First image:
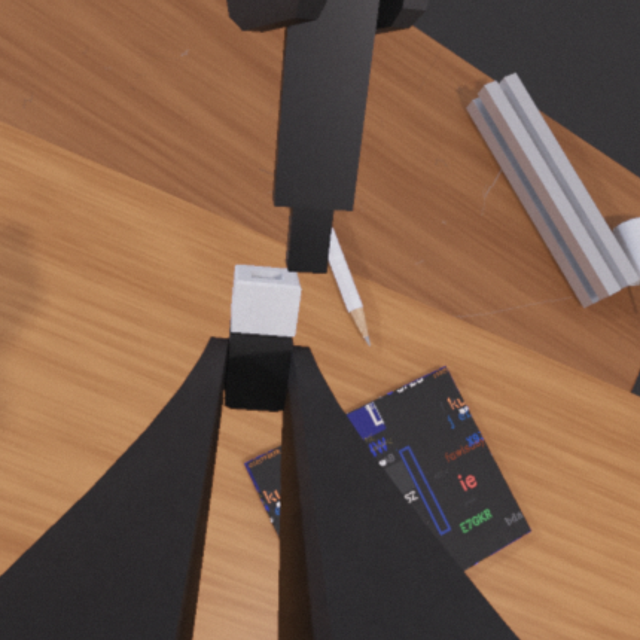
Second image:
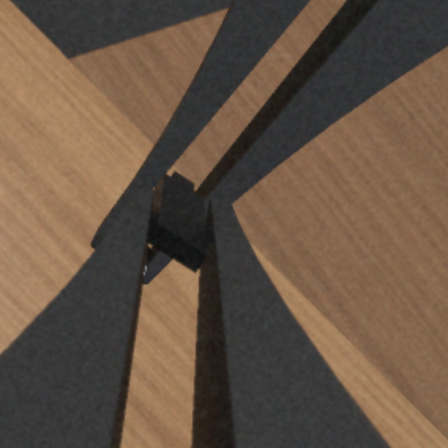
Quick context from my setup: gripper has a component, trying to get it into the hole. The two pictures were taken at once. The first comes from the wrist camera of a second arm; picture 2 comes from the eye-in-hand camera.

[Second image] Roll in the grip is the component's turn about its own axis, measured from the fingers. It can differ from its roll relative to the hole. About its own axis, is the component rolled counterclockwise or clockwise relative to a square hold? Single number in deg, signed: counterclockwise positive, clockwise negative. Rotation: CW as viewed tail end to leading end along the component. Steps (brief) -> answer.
Across its leading end, its midline runs from [170, 176] to [189, 189]
Square in the fingers, that would run from [168, 181] to [191, 184]
So it's rolled about 27° clockwise
=> -27
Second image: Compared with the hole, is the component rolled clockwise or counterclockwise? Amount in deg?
Counterclockwise, 1°
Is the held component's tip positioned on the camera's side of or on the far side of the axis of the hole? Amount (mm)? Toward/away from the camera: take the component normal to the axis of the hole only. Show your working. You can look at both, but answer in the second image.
The second image: leading end at [180, 182], hole at [112, 282]
The first image: leading end at [305, 269], hole at [267, 274]
Let g be the gap along the axis, d the offset away from the second image's camera, and s the offset to the right in the second image
s ≈ 7.7 mm
In the second image it looks -23.2 mm out along the axis: 0.38 g + 0.92 d - 0.05 s = -23.2
In the first image it looks 1.2 mm out along the axis: 0.95 g + 0.29 d - 0.12 s = 1.2
Solving: g = 11.2 mm, d = -29.4 mm
=> Camera's side, 29.4 mm
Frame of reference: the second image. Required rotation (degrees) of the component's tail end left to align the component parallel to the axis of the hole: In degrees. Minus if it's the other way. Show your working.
Leading end at [180, 182]
30 mm back along its center line: [178, 228]
If it were straight, that would be at [172, 225]
The difference has a component of 6.5 px right
At about 6.17 px/mm, that's 6.5 / 6.17 = 1.1 mm
Its tail end leans asin(1.1 / 30) = 2° that way, so its leading end points left
=> 2
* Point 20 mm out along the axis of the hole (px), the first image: [281, 150]
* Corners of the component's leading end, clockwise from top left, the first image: [284, 263], [323, 265], [327, 274], [287, 272]
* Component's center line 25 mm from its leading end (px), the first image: [328, 41]
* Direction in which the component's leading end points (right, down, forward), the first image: [-0.08, 0.90, 0.43]
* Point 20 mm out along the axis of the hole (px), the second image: [99, 318]
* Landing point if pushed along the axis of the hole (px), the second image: [182, 170]
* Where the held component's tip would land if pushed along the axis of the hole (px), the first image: [294, 353]
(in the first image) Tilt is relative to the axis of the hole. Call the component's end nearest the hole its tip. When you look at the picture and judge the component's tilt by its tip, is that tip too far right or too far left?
The tip is too far right.
